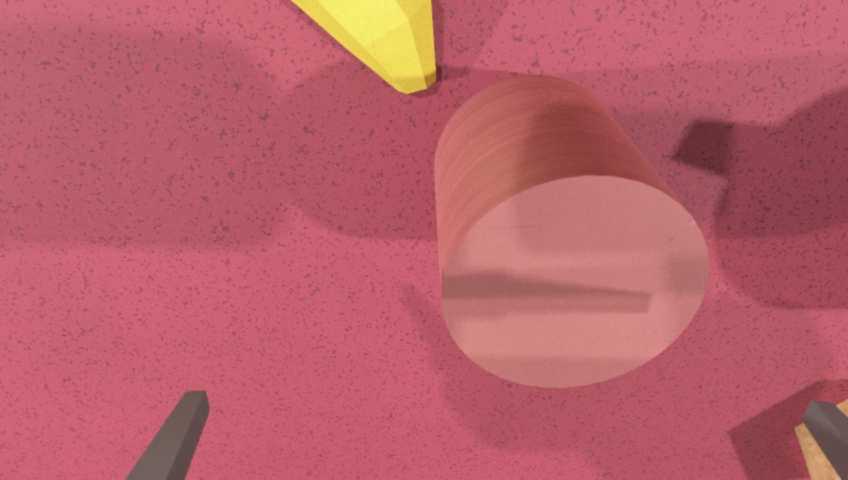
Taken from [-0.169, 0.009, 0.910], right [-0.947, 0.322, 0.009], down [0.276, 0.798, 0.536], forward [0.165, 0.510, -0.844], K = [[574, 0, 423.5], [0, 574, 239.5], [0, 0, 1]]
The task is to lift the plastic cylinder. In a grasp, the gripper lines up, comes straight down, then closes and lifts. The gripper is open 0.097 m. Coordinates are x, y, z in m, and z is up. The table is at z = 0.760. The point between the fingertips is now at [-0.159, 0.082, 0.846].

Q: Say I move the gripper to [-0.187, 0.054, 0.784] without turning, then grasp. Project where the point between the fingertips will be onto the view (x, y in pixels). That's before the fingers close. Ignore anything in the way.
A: [564, 69]

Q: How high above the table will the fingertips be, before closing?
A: 0.024 m

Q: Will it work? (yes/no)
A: no
